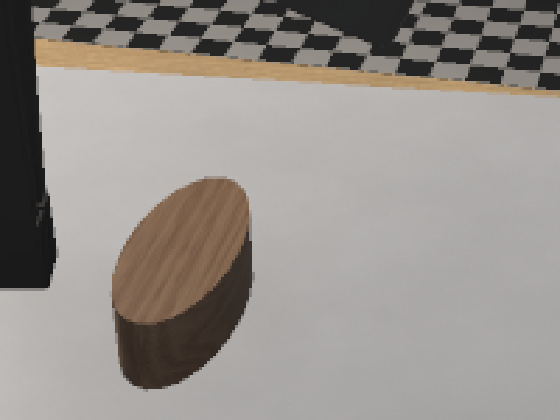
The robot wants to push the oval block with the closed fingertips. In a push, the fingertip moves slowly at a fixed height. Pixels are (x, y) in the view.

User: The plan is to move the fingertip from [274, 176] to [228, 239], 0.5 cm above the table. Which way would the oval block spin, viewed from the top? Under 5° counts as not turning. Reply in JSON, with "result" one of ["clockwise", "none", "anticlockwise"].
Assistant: {"result": "none"}
